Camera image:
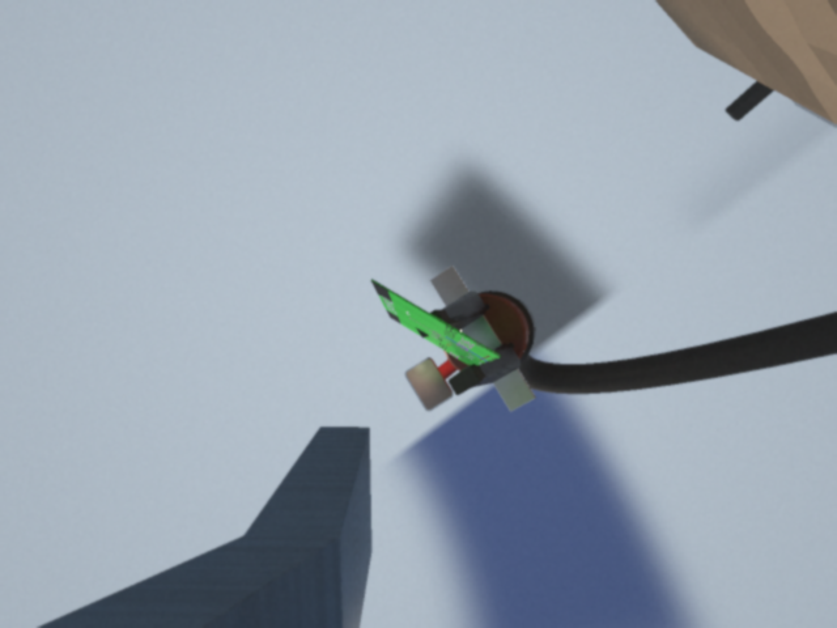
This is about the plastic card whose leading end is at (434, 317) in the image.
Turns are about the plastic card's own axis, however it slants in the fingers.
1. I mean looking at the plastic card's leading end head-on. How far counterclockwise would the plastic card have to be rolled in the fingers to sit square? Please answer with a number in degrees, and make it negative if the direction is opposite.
-28

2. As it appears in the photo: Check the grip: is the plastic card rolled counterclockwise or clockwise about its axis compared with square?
counterclockwise

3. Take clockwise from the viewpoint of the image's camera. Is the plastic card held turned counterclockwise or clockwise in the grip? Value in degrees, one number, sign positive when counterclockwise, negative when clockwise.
28

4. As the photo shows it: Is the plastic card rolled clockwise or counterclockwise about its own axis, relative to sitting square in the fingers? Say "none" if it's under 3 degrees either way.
counterclockwise
